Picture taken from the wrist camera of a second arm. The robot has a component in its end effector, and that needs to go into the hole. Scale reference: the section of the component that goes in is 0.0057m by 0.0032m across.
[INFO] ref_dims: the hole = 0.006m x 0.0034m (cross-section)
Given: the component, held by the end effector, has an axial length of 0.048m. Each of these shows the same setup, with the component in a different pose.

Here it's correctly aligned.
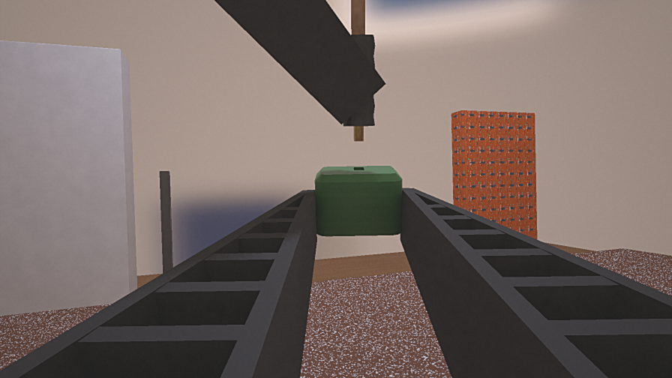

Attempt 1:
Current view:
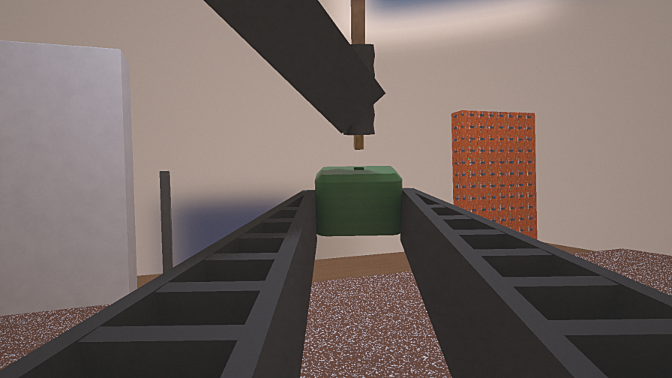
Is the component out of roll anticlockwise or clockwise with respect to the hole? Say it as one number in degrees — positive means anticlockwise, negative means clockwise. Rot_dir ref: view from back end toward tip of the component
0
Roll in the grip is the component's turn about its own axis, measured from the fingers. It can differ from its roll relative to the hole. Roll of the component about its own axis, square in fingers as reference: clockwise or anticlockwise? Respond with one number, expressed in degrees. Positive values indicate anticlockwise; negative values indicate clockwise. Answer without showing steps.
0
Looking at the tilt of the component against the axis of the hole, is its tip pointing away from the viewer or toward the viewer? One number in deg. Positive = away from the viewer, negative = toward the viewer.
0
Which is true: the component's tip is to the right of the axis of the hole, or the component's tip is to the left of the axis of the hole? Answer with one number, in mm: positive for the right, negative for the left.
0.0
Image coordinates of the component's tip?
(358, 148)
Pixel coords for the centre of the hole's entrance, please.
(358, 168)
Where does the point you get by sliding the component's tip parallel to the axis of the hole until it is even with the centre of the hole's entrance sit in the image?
(358, 168)
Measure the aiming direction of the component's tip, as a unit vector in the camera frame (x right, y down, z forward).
[0.02, 0.97, 0.23]
